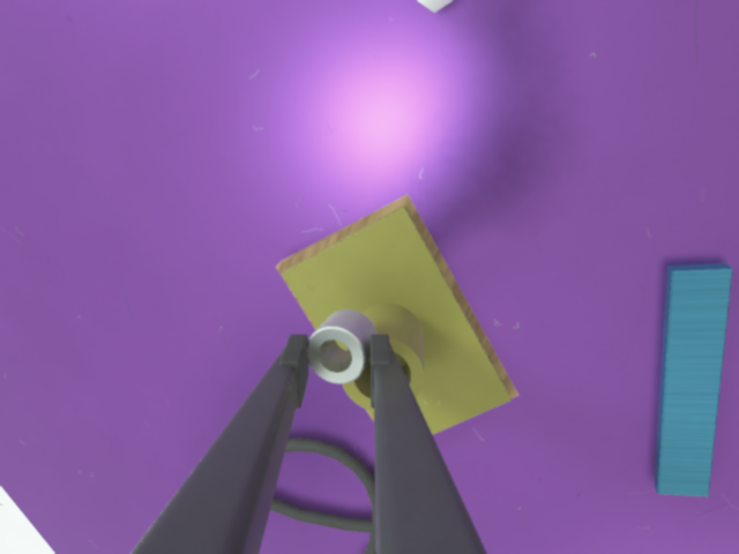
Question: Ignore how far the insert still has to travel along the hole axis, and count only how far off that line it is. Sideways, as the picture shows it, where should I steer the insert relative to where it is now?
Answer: Further right

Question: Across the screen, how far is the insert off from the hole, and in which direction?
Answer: 12.7 mm to the left

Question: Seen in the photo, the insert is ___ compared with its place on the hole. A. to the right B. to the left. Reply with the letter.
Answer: B

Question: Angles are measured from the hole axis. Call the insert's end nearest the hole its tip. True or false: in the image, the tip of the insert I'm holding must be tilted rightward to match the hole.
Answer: False

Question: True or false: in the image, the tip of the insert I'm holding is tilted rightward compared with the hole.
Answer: True

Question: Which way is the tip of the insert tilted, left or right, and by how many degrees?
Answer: Right, 10 degrees

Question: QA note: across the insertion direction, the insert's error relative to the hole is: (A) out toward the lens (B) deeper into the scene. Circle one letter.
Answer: A

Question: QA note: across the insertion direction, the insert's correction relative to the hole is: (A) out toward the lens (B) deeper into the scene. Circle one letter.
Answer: B

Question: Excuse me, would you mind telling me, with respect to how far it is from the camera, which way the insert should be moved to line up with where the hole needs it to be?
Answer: Farther from the camera
